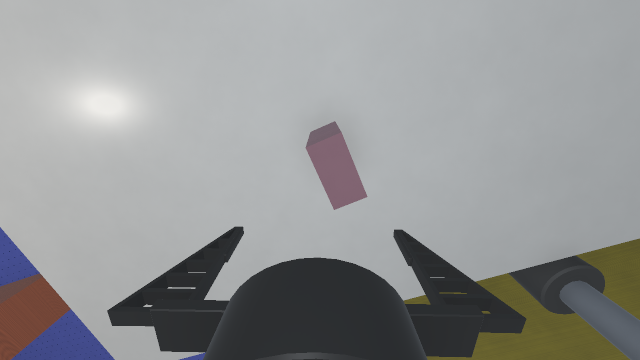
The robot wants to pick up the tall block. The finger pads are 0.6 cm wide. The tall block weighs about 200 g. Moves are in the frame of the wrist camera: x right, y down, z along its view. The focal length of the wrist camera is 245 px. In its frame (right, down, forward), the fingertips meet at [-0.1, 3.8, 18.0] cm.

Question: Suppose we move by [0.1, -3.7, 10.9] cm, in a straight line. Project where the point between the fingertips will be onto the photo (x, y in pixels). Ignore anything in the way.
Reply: [319, 180]

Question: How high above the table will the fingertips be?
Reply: 3.5 cm

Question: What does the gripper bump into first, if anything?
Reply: Nothing

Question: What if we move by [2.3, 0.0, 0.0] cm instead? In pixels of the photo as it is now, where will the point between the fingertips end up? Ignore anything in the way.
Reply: [349, 231]

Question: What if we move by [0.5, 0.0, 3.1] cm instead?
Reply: [324, 223]

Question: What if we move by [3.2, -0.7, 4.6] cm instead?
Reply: [353, 213]

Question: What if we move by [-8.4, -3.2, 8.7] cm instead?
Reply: [241, 184]
